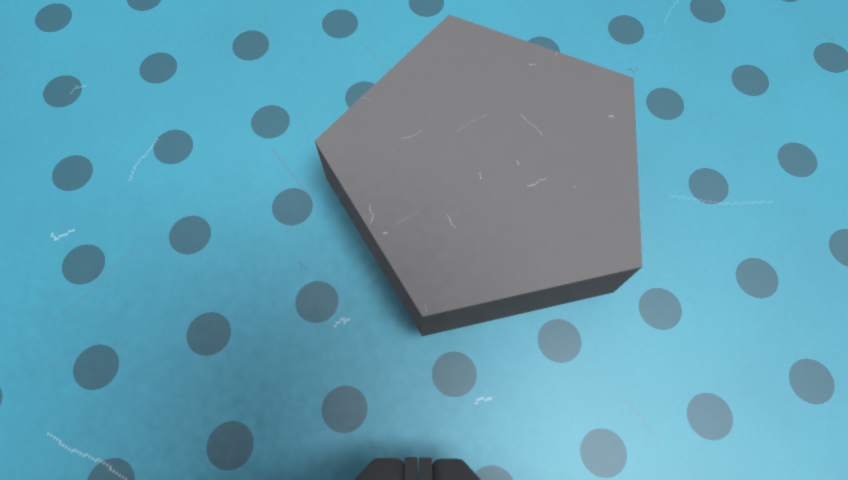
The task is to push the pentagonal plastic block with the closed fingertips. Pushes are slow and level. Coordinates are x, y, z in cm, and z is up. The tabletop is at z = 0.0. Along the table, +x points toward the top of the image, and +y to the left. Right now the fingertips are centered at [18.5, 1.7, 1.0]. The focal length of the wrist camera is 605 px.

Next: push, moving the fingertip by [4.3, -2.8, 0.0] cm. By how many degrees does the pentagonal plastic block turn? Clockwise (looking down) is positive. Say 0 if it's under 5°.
-17
